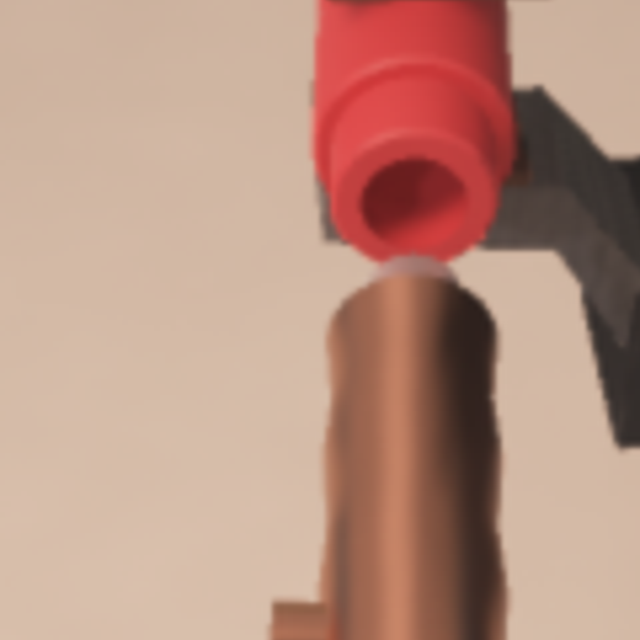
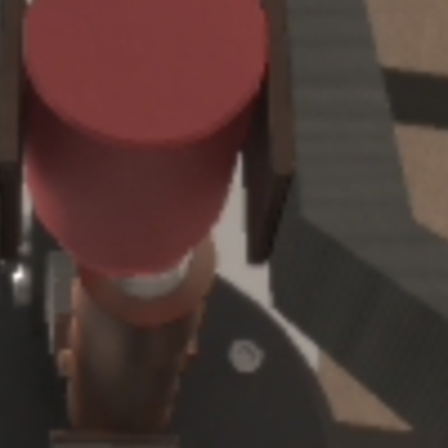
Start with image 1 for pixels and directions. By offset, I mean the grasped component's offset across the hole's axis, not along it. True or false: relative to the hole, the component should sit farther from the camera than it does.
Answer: False
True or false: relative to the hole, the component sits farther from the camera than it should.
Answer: True
